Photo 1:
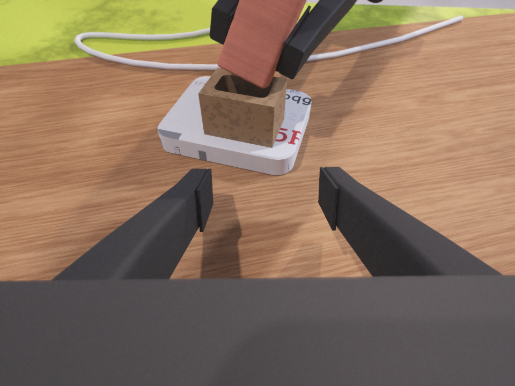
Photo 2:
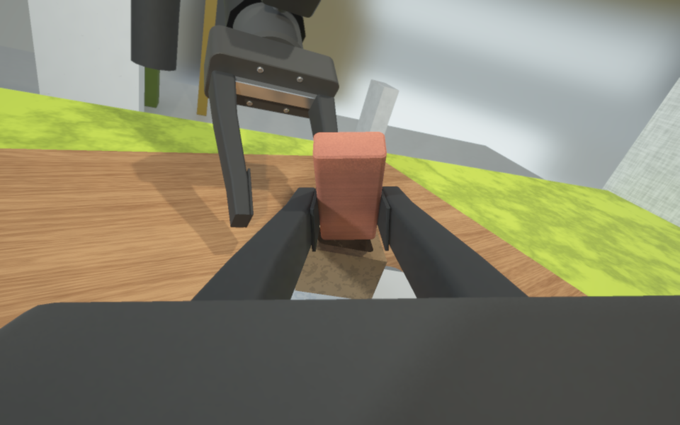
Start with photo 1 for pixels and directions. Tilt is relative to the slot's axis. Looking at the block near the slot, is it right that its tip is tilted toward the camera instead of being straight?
Yes
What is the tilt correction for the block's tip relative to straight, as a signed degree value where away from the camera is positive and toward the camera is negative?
+19°
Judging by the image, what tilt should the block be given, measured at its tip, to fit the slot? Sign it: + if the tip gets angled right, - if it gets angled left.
24°
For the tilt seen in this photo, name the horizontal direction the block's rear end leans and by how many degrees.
Right, 24°
